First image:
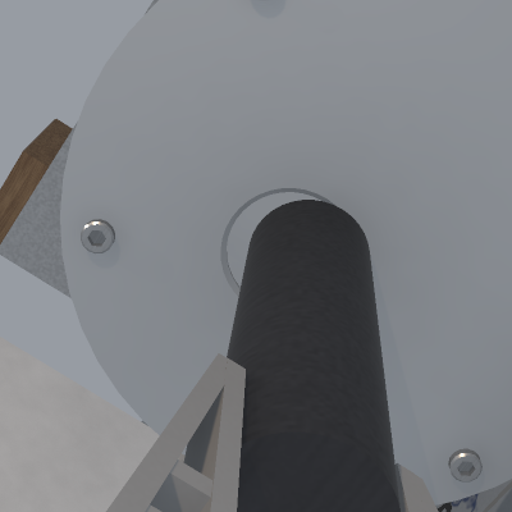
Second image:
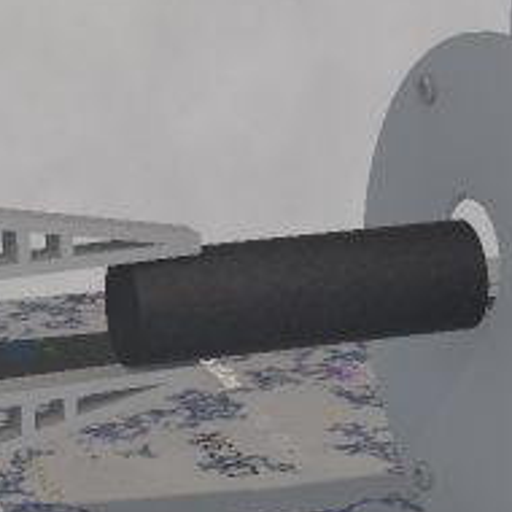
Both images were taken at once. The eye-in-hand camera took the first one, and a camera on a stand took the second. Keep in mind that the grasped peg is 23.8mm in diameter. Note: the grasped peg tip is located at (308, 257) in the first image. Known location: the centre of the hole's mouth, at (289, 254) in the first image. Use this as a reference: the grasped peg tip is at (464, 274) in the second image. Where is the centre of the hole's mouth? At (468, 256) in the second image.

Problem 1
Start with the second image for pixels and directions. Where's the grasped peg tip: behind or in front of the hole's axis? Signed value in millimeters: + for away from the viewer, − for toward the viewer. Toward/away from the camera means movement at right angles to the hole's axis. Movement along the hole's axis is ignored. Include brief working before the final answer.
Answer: The second image: tip at (464, 274), hole at (468, 256)
The first image: tip at (308, 257), hole at (289, 254)
Let g be the gap along the axis, d the offset away from the second image's camera, and s the offset downward in the second image
s ≈ 3.6 mm
In the second image it looks 1.3 mm out along the axis: 0.88 g + 0.48 d = 1.3
In the first image it looks 0.6 mm out along the axis: 0.33 g + 0.9 d + 0.29 s = 0.6
Solving: g = 2.2 mm, d = -1.3 mm
So: -1.3

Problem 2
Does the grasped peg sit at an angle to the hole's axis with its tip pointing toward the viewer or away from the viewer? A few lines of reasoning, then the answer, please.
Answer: Tip at (464, 274)
50 mm back along its center line: (246, 297)
If it were straight, that would be at (254, 302)
The difference has a component of 7.4 px away from the viewer
At about 1.98 px/mm, that's 7.4 / 1.98 = 3.7 mm
Its rear end leans asin(3.7 / 50) = 4° that way, so its tip points toward the viewer
So: Toward
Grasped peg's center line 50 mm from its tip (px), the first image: (303, 394)
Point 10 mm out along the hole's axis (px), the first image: (289, 272)
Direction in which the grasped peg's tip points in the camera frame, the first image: [0.07, -0.27, 0.96]
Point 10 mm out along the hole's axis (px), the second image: (427, 261)
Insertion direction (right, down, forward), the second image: [0.91, -0.12, 0.39]
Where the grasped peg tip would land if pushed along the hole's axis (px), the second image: (473, 272)
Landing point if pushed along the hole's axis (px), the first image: (308, 253)

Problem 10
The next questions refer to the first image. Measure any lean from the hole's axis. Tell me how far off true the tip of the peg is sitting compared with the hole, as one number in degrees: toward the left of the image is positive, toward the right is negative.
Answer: -3°

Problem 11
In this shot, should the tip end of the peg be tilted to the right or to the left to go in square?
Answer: It should be tilted to the left.
